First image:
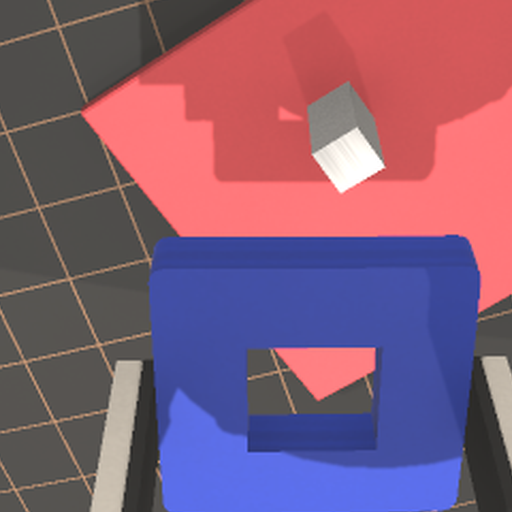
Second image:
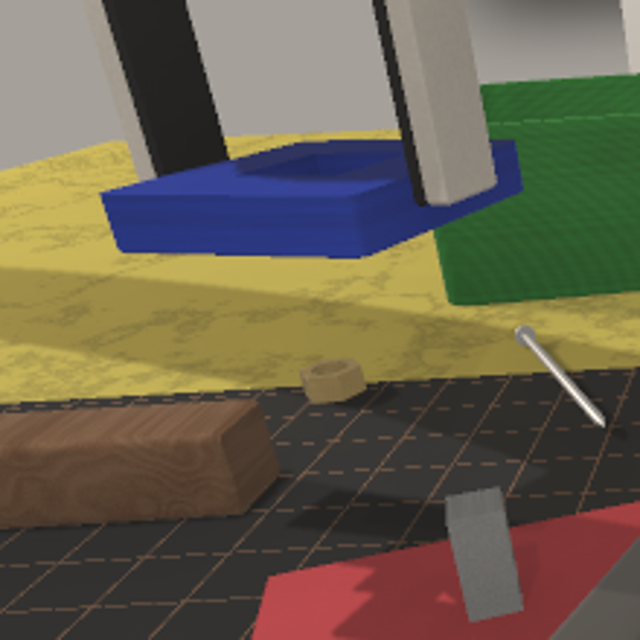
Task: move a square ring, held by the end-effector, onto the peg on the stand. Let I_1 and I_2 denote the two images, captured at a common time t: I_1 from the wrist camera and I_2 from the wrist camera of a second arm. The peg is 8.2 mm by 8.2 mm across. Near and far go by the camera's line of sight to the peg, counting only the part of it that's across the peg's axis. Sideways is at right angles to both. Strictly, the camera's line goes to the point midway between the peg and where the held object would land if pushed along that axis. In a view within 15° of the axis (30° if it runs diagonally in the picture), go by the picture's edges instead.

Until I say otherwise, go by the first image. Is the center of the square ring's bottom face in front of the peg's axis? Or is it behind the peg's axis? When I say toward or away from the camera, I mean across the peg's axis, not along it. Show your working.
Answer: The first image: leading end at x=310, y=365, peg at x=348, y=160
The second image: leading end at x=337, y=219, peg at x=473, y=503
Let g be the gap along the axis, d the offset away from the first image's camera, and s the offset to the right in the first image
s ≈ -8.3 mm
In the first image it looks 23.9 mm out along the axis: 0.45 g + 0.89 d + 0.05 s = 23.9
In the second image it looks 41.2 mm out along the axis: 0.89 g - 0.38 d - 0.23 s = 41.2
Solving: g = 45.9 mm, d = 4.1 mm
So: Behind

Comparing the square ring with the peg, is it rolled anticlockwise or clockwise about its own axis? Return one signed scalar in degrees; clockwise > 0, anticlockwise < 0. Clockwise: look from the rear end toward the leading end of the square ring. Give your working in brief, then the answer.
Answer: Across its leading end, its midline runs from x=160, y=365 to x=459, y=361
Matched to the peg, that would run from x=189, y=429 to x=440, y=292
So it's rolled about 34° clockwise
So: 34

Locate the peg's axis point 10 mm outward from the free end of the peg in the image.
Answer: x=353, y=191

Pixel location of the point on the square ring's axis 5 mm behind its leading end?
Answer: x=312, y=389

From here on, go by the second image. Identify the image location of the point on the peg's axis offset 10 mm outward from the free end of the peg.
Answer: x=461, y=445

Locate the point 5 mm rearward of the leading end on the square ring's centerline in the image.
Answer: x=327, y=181

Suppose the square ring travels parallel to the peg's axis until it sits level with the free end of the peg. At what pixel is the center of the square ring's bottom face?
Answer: x=410, y=515

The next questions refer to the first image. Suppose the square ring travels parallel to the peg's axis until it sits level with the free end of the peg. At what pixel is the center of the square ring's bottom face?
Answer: x=298, y=189

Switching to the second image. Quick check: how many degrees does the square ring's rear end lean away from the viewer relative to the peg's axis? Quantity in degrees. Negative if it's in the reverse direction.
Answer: 1
